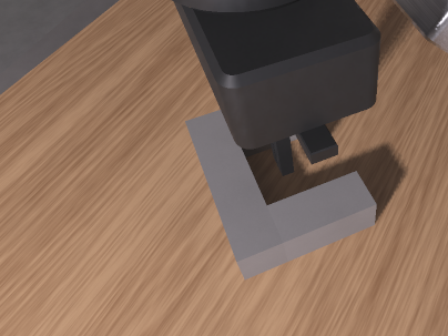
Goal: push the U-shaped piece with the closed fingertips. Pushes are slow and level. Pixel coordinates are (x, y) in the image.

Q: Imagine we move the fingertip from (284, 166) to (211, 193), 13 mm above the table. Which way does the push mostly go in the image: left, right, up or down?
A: left

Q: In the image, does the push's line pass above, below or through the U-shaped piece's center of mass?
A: Through it

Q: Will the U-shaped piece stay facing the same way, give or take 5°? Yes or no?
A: Yes
